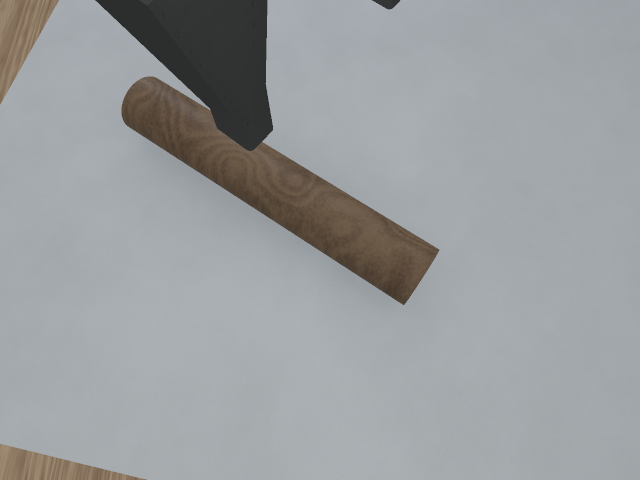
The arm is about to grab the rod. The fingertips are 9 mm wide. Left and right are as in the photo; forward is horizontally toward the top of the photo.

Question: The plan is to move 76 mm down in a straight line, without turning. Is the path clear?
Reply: Yes
